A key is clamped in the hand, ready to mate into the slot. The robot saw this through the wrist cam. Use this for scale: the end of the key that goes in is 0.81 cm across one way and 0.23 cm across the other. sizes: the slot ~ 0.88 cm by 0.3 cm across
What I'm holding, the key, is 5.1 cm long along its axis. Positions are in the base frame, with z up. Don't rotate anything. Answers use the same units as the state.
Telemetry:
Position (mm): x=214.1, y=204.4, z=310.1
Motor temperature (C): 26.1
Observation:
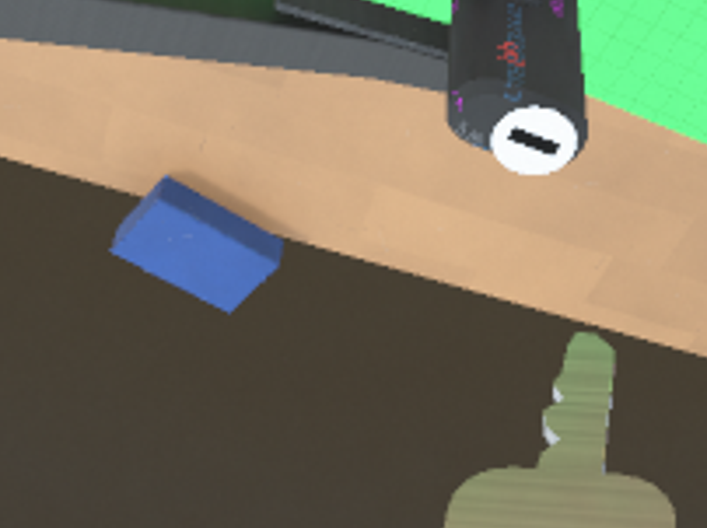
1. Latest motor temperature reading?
26.1 C
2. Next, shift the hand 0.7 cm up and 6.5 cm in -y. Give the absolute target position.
x=214.1, y=139.4, z=317.1
